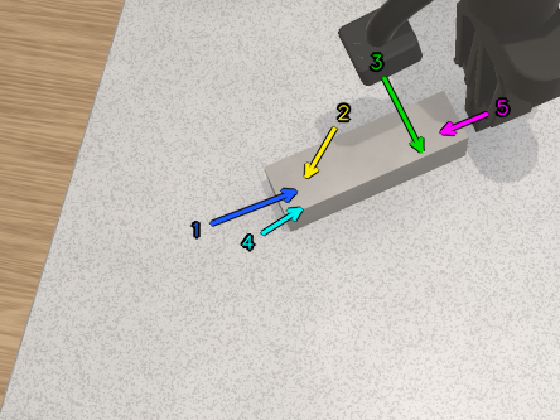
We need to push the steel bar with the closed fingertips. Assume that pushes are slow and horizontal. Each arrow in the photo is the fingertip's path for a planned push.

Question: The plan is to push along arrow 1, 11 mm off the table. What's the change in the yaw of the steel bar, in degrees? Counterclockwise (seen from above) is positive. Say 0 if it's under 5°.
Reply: 0
